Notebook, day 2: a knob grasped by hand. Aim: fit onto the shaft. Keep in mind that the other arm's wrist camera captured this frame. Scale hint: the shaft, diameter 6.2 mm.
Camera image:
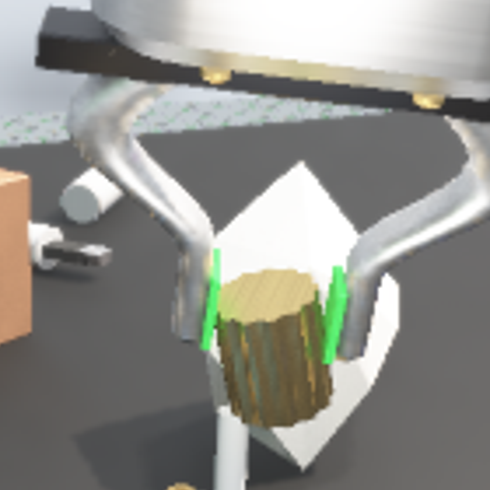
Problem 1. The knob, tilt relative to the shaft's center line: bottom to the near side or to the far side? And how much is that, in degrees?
far side, 11.6°
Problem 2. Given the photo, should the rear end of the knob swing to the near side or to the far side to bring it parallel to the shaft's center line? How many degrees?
far side, 11.6°
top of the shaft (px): (234, 410)
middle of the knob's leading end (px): (281, 399)
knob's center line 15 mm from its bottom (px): (270, 333)
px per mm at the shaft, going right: 5.1
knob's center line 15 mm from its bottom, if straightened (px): (286, 326)
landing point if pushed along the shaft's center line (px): (280, 413)
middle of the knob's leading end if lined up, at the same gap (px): (234, 396)
